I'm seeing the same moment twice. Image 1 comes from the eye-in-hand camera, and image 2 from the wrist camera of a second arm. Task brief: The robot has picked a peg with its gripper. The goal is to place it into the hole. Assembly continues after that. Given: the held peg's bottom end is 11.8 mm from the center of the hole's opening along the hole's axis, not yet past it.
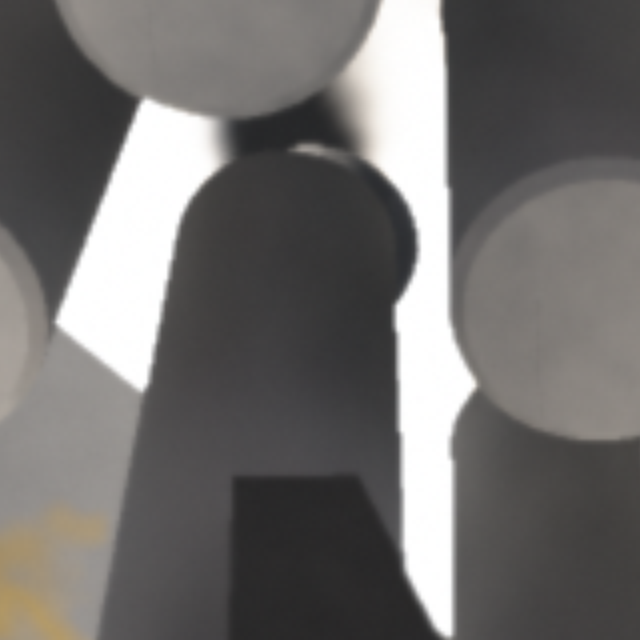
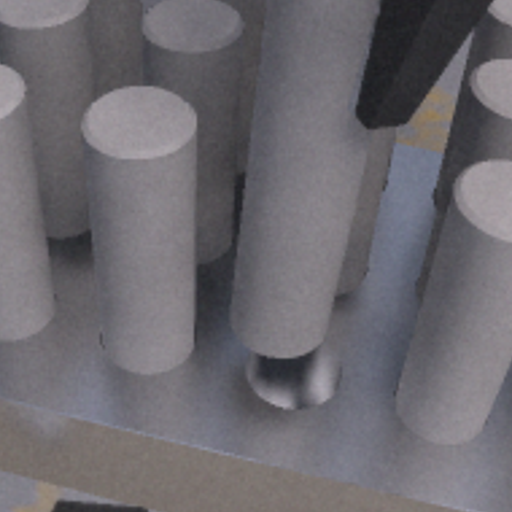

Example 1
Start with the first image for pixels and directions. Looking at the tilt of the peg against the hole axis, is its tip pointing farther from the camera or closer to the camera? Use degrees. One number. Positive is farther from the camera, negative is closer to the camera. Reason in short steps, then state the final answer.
If it were straight, the peg would be seen about 25° from end-on
It's seen about 26° from end-on
Its rear end leans 26 - 25 = 1° farther from the camera, so its tip points closer to the camera
=> -1

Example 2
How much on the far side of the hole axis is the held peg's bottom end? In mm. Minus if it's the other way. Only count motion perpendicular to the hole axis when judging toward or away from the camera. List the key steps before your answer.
The first image: tip at [284, 247], hole at [314, 244]
The second image: tip at [278, 322], hole at [293, 369]
Let g be the gap along the axis, d the offset away from the first image's camera, and s the offset to the right in the first image
s ≈ -2.9 mm
In the first image it looks 0.6 mm out along the axis: 0.42 g + 0.91 d + 0.02 s = 0.6
In the second image it looks 9.5 mm out along the axis: 0.6 g - 0.7 d + 0.37 s = 9.5
Solving: g = 12.0 mm, d = -4.8 mm
=> -4.8

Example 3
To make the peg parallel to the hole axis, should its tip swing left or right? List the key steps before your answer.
Tip at [284, 247]
30 mm back along its center line: [272, 405]
If it were straight, that would be at [258, 400]
The difference has a component of 14.8 px right
At about 12.2 px/mm, that's 14.8 / 12.2 = 1.2 mm
Its rear end leans asin(1.2 / 30) = 2° that way, so its tip points left
=> right
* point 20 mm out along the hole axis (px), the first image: [302, 334]
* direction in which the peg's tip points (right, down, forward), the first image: [0.09, -0.59, 0.80]
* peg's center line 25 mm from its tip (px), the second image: [292, 242]
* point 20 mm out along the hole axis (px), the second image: [302, 311]
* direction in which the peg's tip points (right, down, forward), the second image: [-0.09, 0.58, 0.81]
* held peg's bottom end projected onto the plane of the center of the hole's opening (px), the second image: [274, 356]
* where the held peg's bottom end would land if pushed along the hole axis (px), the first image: [292, 198]
